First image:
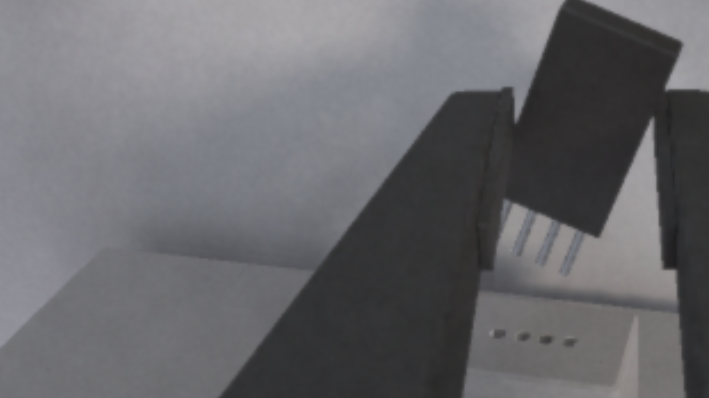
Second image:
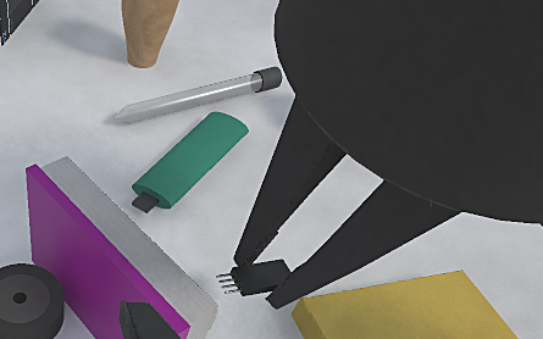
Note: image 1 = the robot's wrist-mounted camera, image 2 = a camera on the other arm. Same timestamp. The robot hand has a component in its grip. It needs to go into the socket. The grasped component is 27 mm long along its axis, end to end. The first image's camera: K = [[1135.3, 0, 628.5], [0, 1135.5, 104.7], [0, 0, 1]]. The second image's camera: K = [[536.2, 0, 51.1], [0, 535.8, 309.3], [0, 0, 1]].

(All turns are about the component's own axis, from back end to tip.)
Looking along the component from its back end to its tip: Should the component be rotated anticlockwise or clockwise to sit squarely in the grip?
Anticlockwise
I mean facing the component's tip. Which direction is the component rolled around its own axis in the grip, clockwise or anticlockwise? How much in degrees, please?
Anticlockwise, 11.7°
